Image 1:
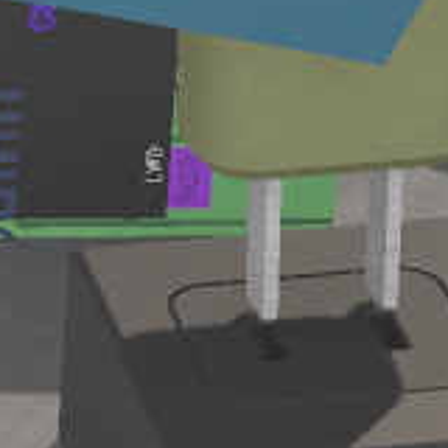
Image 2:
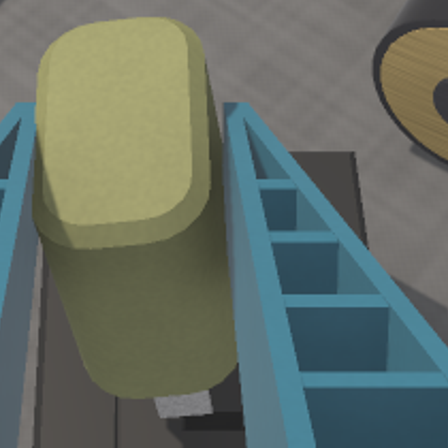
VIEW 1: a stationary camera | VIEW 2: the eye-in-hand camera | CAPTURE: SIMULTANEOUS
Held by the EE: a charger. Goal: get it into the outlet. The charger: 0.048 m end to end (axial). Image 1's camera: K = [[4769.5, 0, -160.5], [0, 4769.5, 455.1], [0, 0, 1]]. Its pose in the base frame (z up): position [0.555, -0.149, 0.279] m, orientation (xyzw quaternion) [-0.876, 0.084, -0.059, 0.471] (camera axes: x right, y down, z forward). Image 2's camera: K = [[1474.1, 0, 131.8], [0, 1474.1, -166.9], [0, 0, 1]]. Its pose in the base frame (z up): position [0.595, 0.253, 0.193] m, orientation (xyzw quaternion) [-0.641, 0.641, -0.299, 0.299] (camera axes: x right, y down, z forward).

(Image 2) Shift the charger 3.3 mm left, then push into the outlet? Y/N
No. That move goes the wrong way. Swing the charger's rear end 9 degrees right, pivoting on its bottom. Move the charger 3.3 mm right. Then slide it straight in.
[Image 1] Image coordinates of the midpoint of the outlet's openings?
(328,335)
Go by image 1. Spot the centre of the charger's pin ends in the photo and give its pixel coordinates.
(321,305)
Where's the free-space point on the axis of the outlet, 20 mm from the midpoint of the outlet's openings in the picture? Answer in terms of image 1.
(344,164)
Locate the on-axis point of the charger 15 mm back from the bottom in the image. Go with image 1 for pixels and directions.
(325,167)
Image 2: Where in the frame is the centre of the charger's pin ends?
(184,363)
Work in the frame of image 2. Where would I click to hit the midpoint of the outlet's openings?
(211,370)
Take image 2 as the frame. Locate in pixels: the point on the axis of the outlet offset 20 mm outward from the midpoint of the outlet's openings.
(217,278)
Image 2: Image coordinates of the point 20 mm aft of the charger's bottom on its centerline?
(159,271)
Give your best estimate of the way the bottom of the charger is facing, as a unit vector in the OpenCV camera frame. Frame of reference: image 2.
[0.17, 0.75, 0.63]
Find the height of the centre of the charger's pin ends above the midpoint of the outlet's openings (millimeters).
1.5
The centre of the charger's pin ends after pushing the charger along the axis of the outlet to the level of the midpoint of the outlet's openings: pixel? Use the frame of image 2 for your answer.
(184,369)
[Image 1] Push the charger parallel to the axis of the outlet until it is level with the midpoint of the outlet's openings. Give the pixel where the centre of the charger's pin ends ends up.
(320,317)
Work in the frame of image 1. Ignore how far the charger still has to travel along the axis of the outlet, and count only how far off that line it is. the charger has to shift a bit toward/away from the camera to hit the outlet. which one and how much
toward, 3.2 mm
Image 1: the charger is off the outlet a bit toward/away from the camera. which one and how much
away, 3.2 mm
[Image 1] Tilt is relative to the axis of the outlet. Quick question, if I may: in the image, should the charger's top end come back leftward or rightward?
It should come back 3° rightward.
